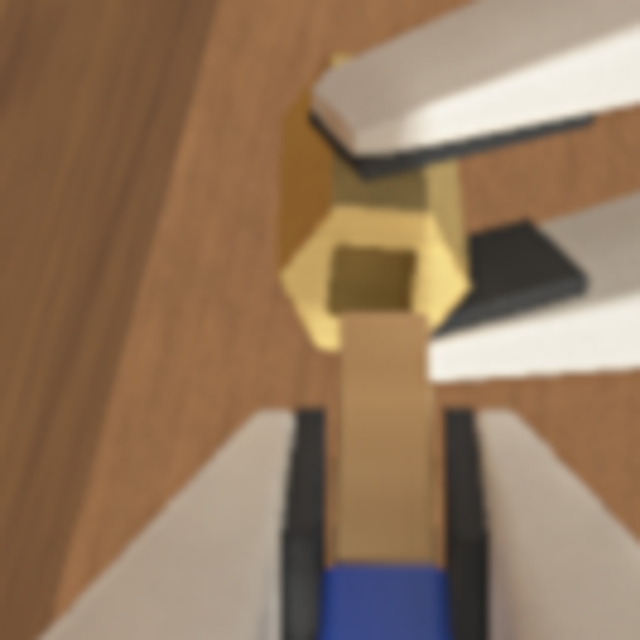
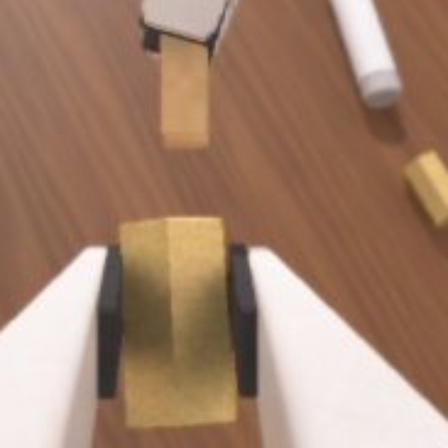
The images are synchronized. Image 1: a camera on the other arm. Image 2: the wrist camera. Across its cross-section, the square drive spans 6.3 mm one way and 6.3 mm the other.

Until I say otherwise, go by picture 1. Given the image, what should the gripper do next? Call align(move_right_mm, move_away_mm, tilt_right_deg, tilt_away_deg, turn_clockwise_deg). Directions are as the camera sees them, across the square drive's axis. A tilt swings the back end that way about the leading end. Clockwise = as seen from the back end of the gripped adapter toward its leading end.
align(1.0, -1.5, 1, 3, 6)
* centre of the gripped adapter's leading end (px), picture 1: (372, 283)
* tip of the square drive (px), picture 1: (384, 344)
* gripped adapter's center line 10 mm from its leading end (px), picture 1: (370, 208)
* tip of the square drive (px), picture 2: (184, 144)
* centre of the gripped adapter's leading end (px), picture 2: (173, 224)
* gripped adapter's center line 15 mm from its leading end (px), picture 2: (180, 351)
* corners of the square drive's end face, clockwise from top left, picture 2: (164, 140), (204, 140), (203, 148), (164, 149)
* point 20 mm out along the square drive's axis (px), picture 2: (185, 306)
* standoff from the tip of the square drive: 0.0101 m
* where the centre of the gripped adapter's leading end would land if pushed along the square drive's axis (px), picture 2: (173, 146)
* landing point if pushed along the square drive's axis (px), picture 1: (371, 361)
